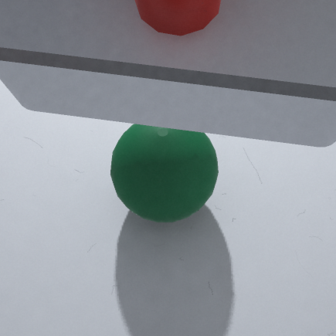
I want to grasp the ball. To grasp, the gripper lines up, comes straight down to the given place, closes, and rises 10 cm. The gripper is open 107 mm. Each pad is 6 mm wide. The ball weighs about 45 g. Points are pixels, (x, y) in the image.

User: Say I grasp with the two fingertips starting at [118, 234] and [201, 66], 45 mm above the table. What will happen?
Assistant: It slips out of the fingers as they lift.
